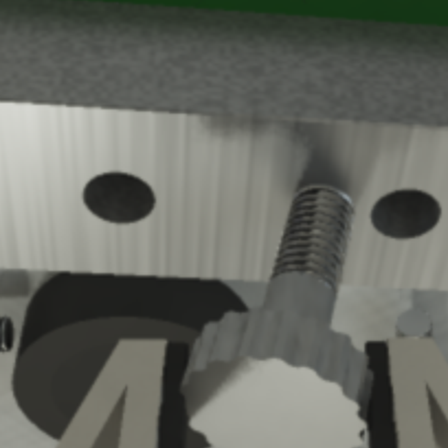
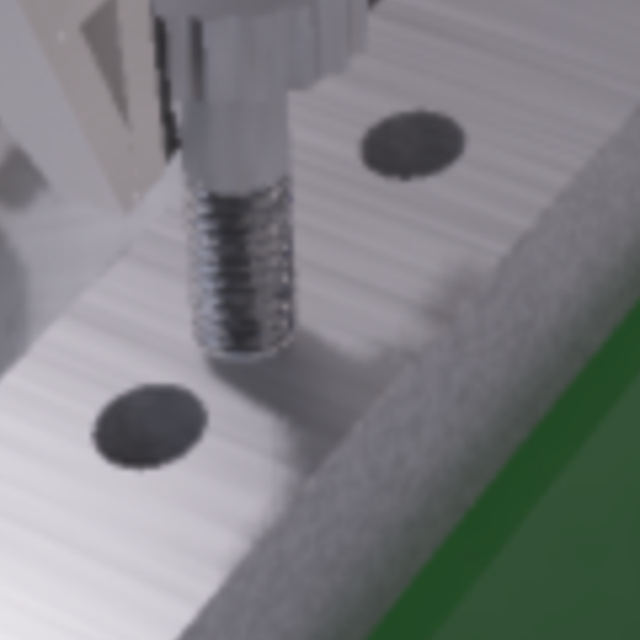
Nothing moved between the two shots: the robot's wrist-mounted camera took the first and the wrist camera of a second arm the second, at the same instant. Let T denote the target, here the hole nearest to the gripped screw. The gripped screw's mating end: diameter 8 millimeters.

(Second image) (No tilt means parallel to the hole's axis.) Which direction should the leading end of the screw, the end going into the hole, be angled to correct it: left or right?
right
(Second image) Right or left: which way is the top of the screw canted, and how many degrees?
Right, 8 degrees
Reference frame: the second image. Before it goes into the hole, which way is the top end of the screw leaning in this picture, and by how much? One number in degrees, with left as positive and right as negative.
-8°
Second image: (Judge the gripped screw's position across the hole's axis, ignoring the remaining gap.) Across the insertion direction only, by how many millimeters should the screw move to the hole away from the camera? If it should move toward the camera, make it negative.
-6.0 mm
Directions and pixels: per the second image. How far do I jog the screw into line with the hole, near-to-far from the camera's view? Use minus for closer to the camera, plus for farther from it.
-6.0 mm
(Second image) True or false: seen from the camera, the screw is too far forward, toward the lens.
False
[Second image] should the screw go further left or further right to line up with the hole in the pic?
further left
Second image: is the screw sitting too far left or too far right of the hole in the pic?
too far right
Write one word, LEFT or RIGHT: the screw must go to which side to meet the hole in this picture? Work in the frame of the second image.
LEFT
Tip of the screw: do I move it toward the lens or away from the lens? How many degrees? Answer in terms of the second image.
Away from the lens, 9°
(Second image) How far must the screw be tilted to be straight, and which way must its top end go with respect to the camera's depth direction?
9 degrees, top end toward the camera
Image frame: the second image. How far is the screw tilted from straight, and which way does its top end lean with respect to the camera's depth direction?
9 degrees, top end away from the camera
